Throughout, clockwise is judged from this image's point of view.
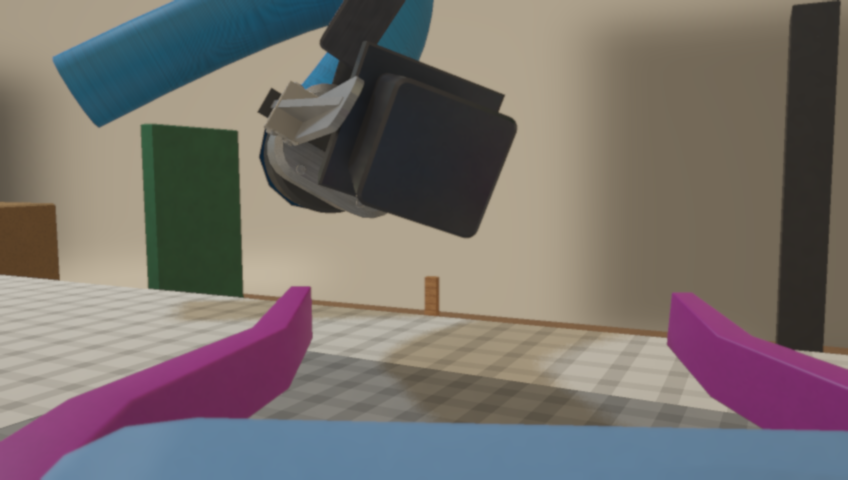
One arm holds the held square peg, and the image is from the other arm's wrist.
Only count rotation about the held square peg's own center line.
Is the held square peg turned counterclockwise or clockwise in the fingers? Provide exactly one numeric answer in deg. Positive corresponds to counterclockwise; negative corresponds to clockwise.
11.8
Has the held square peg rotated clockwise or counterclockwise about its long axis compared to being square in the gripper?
counterclockwise
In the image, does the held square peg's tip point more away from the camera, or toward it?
toward
